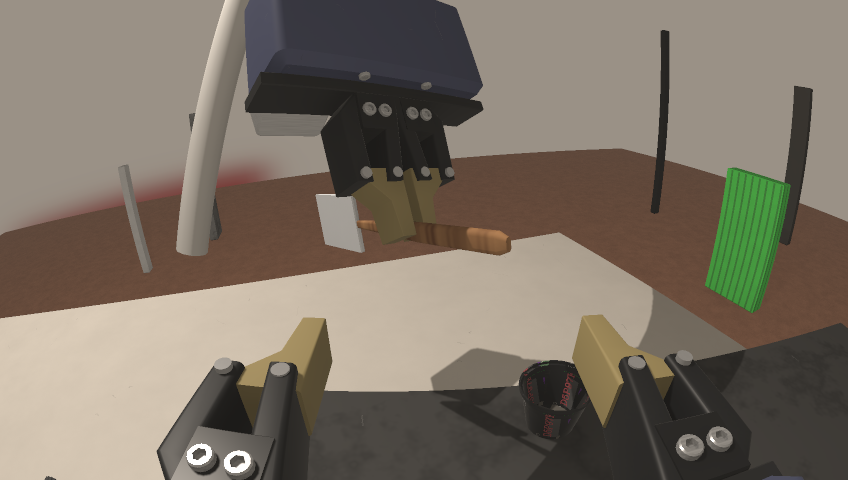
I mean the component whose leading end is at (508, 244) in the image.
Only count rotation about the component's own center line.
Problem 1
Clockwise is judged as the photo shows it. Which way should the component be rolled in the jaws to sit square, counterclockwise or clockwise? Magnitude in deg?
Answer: clockwise, 10°

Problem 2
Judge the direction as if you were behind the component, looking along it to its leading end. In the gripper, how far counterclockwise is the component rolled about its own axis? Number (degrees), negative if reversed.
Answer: -10

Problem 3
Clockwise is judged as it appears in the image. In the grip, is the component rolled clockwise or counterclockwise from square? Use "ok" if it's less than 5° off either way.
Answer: counterclockwise
